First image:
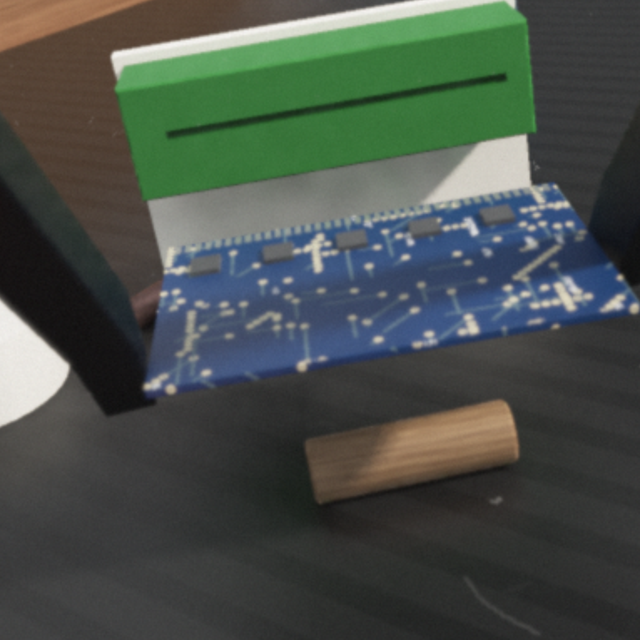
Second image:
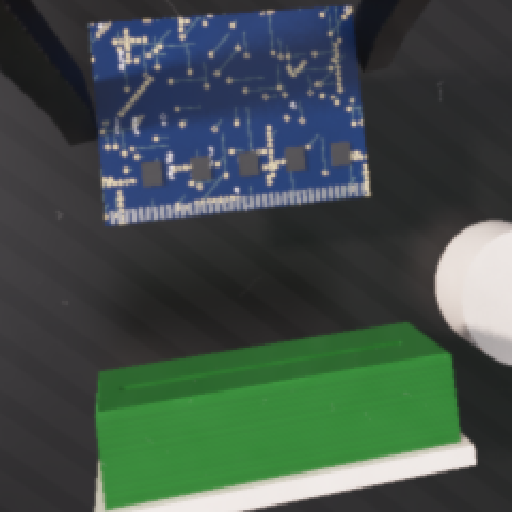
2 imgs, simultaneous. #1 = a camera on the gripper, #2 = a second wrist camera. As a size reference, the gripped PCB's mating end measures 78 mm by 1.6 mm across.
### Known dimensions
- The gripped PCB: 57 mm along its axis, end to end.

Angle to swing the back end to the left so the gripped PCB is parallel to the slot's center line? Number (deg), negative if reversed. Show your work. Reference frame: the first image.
Leading end at (362, 218)
50 mm back along its center line: (389, 330)
If it were straight, that would be at (393, 329)
The difference has a component of 4.3 px to the left
At about 6.22 px/mm, that's 4.3 / 6.22 = 0.7 mm
Its back end leans asin(0.7 / 50) = 1° that way, so its leading end points to the right
=> -1
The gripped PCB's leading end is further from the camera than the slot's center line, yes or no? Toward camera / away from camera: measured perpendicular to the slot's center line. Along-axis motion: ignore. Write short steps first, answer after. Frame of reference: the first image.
The first image: leading end at (362, 218), slot at (337, 106)
The second image: leading end at (241, 210), slot at (264, 364)
Let g be the gap along the axis, d the offset away from the first image's camera, and s the offset to the right in the first image
s ≈ -1.4 mm
In the first image it looks 22.5 mm out along the axis: 0.28 g + 0.96 d + 0.01 s = 22.5
In the second image it looks 41.8 mm out along the axis: 0.93 g + 0.36 d - 0.1 s = 41.8
Solving: g = 40.3 mm, d = 11.7 mm
=> yes
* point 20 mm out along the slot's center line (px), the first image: (344, 132)
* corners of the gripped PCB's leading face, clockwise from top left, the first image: (177, 246), (545, 183), (545, 190), (179, 253)
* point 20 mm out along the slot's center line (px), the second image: (256, 291)
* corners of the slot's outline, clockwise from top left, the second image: (123, 386), (395, 341), (398, 344), (123, 390)
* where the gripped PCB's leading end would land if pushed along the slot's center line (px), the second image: (255, 349)
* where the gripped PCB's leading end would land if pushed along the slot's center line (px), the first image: (345, 156)
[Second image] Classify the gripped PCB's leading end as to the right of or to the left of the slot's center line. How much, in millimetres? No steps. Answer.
left, 1.9 mm
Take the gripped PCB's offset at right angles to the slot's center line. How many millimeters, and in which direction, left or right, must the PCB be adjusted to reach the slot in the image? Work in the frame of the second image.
1.9 mm, right
